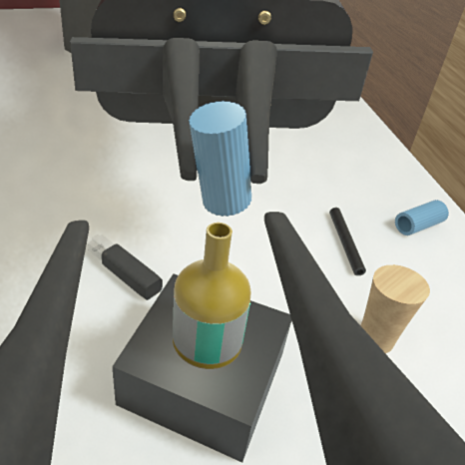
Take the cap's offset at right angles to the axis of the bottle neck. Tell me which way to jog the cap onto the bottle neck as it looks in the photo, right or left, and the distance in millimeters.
Left, 1.5 millimeters

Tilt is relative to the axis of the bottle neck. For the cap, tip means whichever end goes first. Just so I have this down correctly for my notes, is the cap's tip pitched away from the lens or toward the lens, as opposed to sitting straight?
Away

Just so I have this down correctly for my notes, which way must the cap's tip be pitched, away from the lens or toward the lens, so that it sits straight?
Toward

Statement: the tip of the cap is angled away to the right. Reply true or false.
true

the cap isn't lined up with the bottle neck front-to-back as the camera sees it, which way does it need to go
back, away from the camera

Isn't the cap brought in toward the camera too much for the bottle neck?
Yes
